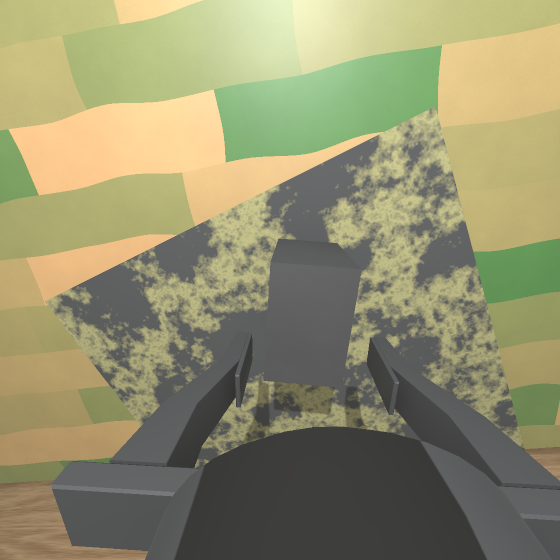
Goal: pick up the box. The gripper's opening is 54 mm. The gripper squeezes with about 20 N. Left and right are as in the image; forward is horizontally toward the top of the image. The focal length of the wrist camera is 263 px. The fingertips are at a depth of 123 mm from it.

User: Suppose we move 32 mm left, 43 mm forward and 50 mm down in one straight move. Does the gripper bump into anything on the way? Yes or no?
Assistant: Yes

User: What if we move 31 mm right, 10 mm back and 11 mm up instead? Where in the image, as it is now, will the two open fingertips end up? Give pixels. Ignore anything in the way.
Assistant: (319, 380) and (444, 386)

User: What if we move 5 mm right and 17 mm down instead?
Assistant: (266, 328) and (368, 332)
